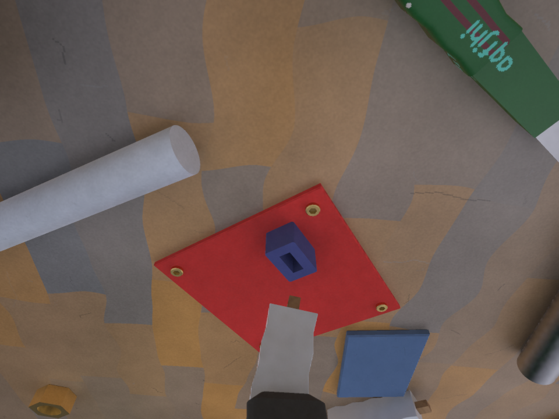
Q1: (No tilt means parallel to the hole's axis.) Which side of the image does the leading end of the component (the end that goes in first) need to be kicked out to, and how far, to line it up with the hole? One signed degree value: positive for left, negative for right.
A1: 10°
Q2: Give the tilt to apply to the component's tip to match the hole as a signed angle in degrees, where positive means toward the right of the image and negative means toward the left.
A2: -10°
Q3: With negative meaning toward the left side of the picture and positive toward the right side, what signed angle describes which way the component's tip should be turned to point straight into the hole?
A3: -10°
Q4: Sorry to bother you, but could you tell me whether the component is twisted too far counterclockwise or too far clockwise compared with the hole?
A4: Clockwise
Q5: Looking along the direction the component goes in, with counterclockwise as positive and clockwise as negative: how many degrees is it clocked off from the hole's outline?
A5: -38°
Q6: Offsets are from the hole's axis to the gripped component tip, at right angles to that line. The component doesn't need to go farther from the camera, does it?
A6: No, it doesn't.
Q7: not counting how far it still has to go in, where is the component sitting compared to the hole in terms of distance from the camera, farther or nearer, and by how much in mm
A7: farther, 4 mm
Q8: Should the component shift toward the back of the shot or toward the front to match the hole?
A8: Toward the front
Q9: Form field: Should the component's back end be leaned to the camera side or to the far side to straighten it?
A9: The back end should be leaned 5° to the camera side.
